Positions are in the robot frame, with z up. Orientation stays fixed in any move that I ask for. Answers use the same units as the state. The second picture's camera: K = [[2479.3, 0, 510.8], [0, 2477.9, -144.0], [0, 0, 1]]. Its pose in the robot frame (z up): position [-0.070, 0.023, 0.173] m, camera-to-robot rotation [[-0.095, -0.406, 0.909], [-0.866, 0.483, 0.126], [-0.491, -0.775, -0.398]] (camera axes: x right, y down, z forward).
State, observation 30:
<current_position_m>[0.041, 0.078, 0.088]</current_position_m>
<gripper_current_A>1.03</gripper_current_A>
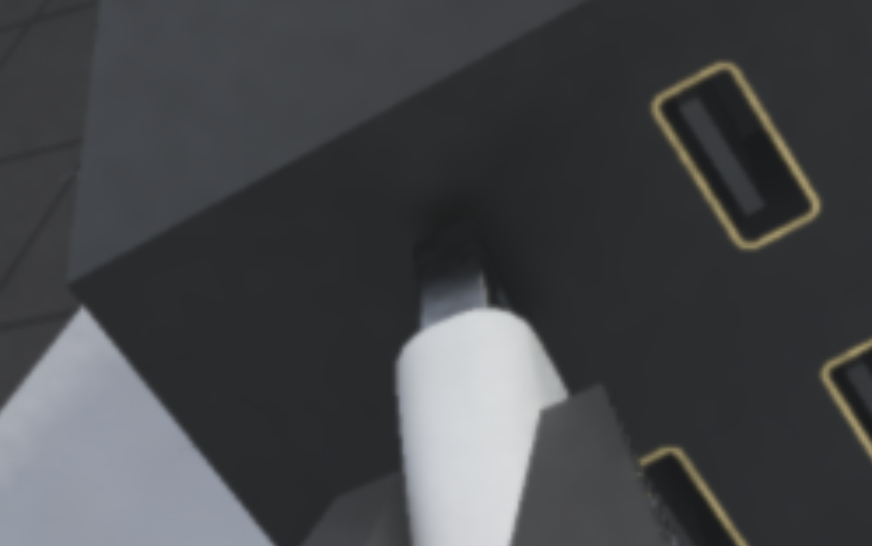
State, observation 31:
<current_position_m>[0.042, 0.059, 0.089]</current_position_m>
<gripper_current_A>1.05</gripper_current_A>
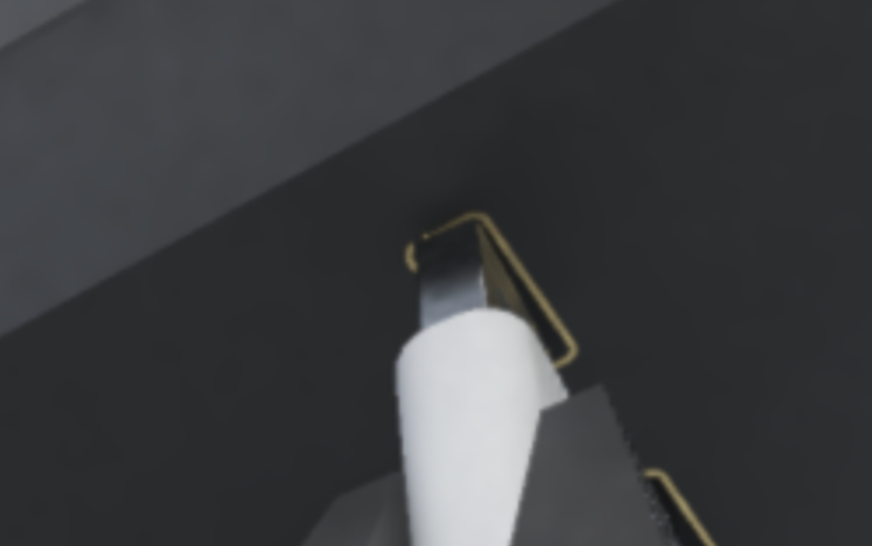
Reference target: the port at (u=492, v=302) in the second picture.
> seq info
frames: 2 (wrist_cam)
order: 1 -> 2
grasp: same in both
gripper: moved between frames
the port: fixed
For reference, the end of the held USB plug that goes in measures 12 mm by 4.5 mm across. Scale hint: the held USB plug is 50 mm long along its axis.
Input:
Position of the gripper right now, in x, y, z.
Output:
[0.042, 0.059, 0.089]
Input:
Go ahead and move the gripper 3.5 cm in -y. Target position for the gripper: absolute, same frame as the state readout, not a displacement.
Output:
[0.042, 0.024, 0.089]
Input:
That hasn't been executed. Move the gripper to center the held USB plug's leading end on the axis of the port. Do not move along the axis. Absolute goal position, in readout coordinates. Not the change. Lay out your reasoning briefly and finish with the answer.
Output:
Now at [0.042, 0.059, 0.089]
Move by [0.000, 0.000, -0.002]
x: 0.042 + 0.000 = 0.042
y: 0.059 + 0.000 = 0.059
z: 0.089 - 0.002 = 0.087
Answer: [0.042, 0.059, 0.087]
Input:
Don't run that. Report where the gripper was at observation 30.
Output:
[0.041, 0.078, 0.088]
